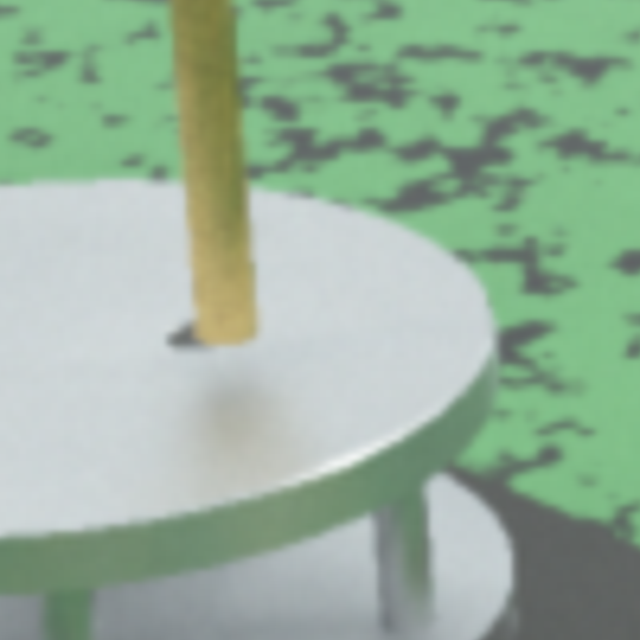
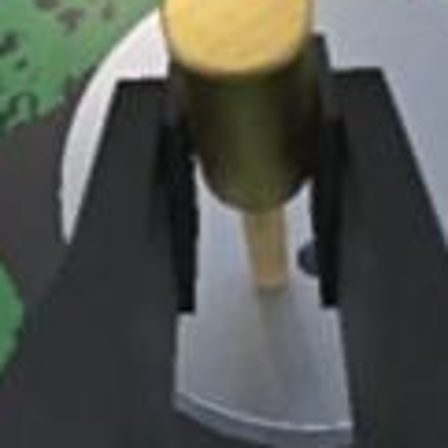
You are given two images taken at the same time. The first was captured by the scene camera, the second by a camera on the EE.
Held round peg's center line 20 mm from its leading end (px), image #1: [211, 130]
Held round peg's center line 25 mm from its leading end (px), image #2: [262, 215]
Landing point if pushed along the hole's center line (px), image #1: [230, 363]
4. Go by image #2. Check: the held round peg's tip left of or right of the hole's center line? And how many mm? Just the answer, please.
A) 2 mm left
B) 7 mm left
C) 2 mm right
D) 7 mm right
B
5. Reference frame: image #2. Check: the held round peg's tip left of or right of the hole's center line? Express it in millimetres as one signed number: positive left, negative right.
7
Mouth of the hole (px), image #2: [318, 257]
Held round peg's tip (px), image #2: [269, 269]
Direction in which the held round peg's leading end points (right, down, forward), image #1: [-0.03, 0.89, 0.45]
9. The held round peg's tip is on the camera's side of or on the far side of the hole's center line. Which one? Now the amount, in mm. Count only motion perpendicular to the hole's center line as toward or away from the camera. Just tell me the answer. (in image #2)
3 mm to the camera's side
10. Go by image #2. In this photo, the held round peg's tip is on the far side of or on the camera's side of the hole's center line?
Camera's side
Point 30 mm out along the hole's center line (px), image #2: [329, 185]
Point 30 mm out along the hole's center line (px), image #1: [170, 24]
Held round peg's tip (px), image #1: [227, 335]
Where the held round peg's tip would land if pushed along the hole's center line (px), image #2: [269, 274]
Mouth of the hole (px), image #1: [199, 334]
